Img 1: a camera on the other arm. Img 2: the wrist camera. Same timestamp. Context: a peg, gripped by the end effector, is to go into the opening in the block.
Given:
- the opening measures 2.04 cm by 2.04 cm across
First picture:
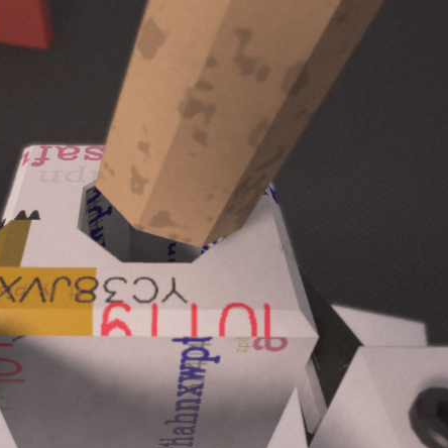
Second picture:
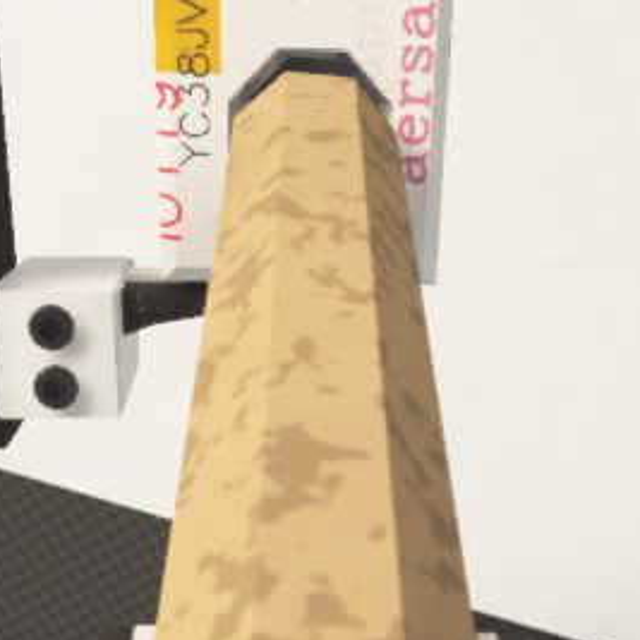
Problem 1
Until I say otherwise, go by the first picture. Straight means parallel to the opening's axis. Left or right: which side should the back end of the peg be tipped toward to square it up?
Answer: Left
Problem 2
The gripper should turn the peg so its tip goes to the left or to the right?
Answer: So the tip goes to the right.
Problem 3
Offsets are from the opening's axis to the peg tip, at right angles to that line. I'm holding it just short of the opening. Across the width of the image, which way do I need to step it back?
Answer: To the left.
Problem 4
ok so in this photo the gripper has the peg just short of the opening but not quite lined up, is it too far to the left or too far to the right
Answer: too far to the right
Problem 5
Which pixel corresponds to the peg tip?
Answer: (171, 188)
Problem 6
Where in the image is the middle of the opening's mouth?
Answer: (156, 206)
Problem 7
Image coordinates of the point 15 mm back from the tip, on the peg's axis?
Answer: (215, 89)
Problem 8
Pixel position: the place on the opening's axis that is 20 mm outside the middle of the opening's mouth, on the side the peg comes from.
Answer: (160, 69)
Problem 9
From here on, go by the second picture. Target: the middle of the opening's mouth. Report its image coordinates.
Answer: (311, 140)
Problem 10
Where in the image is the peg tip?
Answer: (312, 158)
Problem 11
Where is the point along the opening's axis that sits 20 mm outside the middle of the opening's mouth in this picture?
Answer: (310, 148)
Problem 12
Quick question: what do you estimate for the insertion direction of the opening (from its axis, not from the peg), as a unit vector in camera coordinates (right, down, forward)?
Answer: [0.01, -0.40, 0.92]
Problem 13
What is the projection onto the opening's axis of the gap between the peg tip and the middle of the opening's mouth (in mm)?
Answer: 3.2 mm
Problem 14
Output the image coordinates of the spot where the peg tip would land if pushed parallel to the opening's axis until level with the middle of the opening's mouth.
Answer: (313, 156)
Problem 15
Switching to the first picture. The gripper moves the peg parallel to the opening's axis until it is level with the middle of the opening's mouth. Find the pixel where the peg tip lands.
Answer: (170, 206)
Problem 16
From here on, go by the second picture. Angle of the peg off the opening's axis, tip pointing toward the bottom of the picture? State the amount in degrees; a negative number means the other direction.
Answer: -17
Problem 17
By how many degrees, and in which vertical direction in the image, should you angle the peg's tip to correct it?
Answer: 17° down
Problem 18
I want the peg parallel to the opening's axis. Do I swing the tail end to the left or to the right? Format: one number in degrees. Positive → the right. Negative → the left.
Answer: 0
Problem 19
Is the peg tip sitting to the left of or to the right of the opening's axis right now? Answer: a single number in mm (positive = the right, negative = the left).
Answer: 0.2
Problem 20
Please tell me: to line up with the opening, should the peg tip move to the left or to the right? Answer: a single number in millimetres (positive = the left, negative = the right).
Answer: 0.2
